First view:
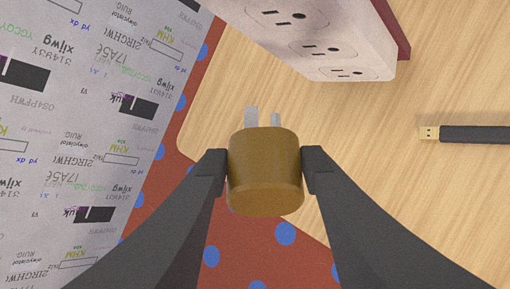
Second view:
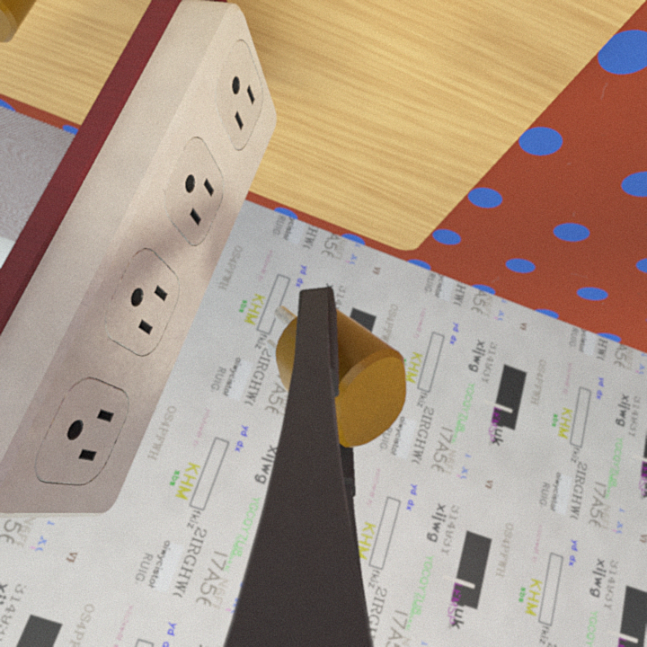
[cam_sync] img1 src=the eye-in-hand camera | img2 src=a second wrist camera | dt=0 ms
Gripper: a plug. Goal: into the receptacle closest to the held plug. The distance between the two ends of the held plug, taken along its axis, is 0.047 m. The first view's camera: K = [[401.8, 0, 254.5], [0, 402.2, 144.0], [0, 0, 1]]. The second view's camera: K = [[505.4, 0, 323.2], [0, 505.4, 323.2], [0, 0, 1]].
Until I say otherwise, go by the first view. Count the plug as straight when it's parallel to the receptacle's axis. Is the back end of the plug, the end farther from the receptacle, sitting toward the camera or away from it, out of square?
Toward the camera
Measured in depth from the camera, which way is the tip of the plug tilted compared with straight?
Away from the camera
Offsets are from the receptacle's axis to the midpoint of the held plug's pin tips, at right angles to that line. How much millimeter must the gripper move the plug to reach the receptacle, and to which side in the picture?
5.0 mm to the right
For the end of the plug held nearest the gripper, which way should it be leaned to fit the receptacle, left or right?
left
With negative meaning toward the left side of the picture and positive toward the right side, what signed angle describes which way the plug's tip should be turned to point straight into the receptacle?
+8°
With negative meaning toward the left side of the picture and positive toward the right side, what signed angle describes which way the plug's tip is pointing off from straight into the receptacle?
-8°
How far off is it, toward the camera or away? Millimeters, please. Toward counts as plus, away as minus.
-12.0 mm
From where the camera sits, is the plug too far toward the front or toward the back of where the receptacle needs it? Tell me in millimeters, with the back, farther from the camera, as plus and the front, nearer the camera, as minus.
+12.0 mm
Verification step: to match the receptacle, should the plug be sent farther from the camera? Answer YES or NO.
NO
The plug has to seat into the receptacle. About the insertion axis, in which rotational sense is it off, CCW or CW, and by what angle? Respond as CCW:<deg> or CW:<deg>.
CW:27
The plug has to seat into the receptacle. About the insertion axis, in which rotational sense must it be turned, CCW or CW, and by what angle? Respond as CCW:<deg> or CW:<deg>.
CCW:27
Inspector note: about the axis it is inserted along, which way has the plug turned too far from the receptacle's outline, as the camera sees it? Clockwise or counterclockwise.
clockwise
